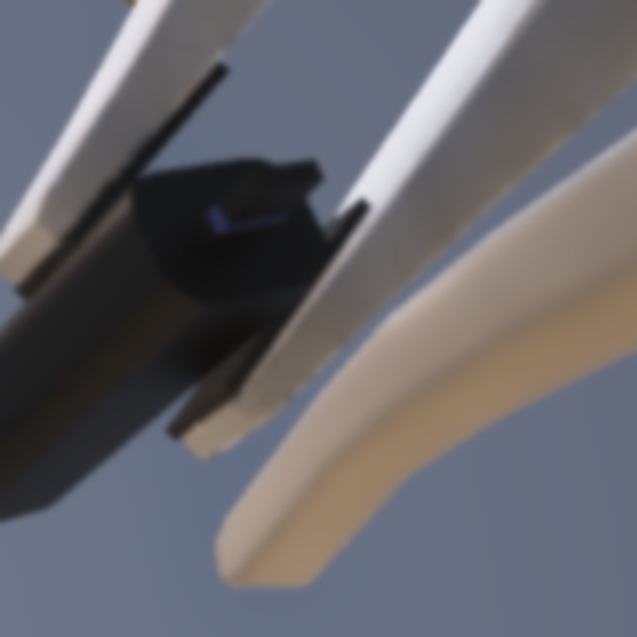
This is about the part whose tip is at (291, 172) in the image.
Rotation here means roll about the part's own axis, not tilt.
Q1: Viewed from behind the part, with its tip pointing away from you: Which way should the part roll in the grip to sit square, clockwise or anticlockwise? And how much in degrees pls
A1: 30° clockwise
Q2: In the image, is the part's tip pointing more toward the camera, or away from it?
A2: toward
